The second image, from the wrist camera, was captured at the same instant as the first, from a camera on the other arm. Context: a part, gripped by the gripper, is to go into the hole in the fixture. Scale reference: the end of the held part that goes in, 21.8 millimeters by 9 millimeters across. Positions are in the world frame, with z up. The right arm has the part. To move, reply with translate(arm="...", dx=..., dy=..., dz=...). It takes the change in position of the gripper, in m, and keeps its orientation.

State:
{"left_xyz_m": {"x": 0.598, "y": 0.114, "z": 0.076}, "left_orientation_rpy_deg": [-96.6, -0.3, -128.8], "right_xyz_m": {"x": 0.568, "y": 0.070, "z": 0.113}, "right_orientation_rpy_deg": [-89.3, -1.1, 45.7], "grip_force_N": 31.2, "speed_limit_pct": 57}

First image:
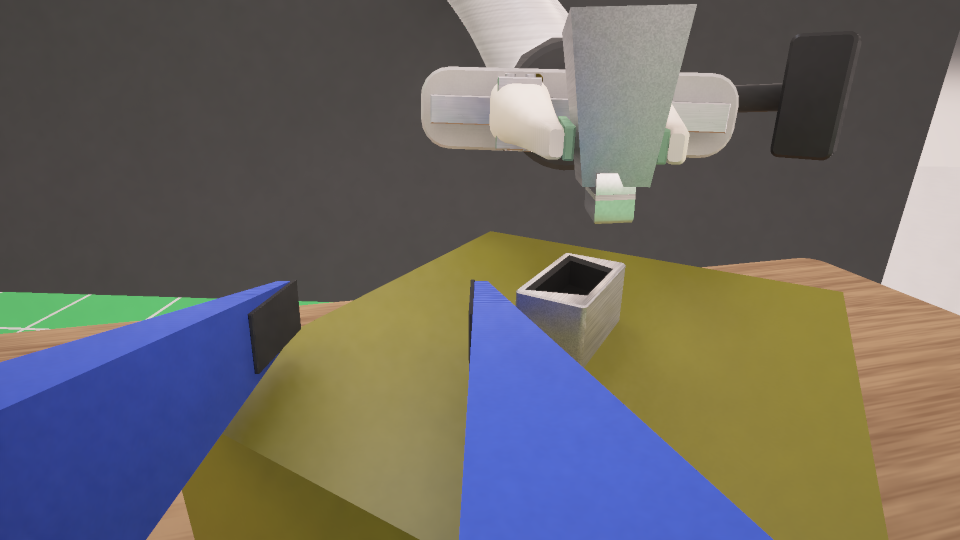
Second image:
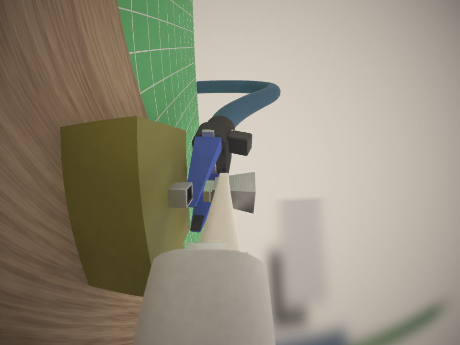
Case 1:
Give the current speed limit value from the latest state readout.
57%

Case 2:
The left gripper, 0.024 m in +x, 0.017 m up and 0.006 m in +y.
translate(arm="left", dx=0.024, dy=0.006, dz=0.017)
